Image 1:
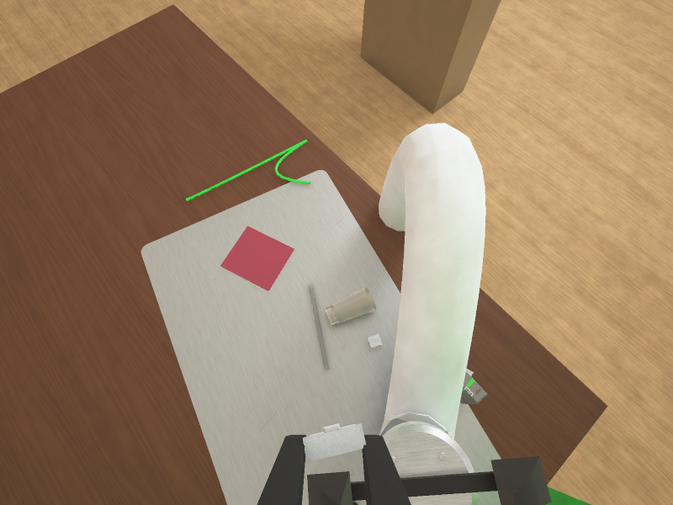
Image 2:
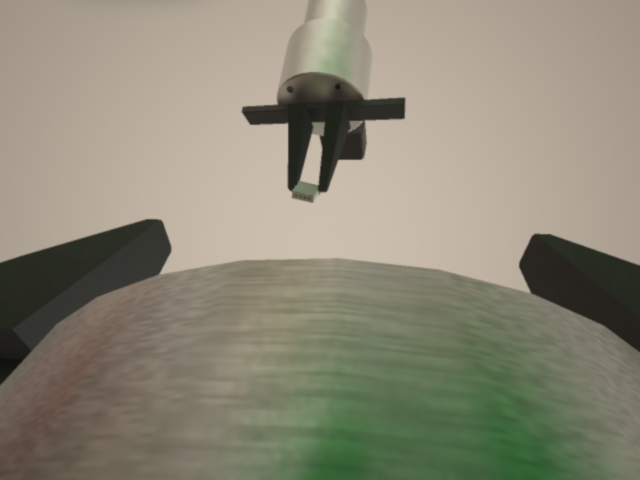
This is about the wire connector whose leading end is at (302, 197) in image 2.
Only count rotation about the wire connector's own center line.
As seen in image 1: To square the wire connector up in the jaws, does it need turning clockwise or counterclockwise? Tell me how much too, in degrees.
clockwise, 13 degrees

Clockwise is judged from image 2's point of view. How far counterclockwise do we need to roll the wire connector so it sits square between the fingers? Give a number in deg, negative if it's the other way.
13

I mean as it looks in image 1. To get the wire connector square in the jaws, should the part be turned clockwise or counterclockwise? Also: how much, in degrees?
clockwise, 13 degrees

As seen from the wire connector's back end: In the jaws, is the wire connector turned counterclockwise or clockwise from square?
counterclockwise

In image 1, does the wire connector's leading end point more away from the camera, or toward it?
away
